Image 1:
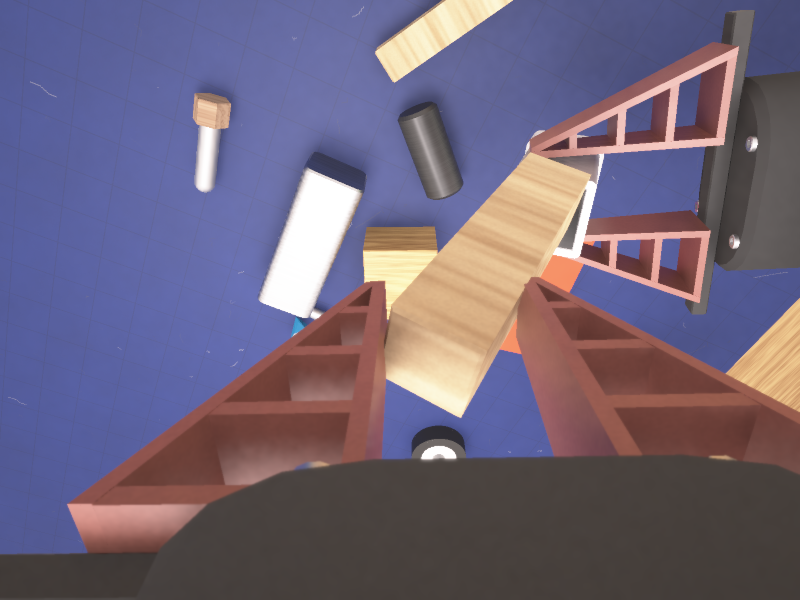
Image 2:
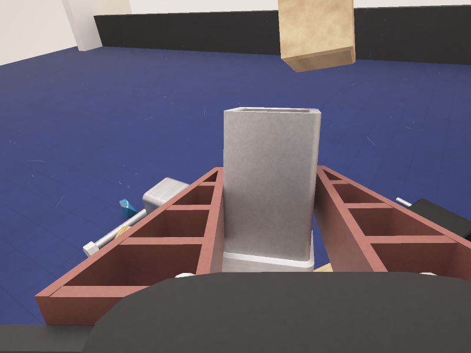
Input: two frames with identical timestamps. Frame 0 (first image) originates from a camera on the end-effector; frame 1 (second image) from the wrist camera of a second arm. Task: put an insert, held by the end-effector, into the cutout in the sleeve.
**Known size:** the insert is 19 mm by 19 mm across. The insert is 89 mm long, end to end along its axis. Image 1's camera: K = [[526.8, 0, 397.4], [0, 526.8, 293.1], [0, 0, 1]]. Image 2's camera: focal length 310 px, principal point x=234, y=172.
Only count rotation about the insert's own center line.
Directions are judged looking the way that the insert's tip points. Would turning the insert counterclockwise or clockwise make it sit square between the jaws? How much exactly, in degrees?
13 deg counterclockwise
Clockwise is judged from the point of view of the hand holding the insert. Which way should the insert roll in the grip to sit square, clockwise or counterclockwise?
Counterclockwise
